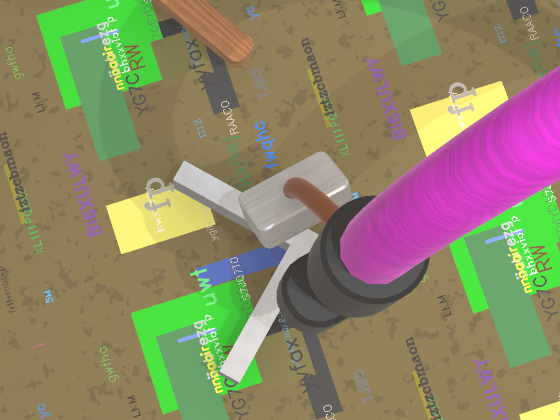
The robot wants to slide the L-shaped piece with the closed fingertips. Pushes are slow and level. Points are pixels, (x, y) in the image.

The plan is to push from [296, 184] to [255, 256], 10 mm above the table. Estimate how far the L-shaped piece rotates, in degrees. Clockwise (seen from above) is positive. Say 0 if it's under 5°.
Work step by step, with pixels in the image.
In the image, it goes mostly down.
The center of mass is at [254, 261].
The push's line passes through the center of mass.
Pushing down, through the center of mass, slides it with almost no turn.
Answer: 0
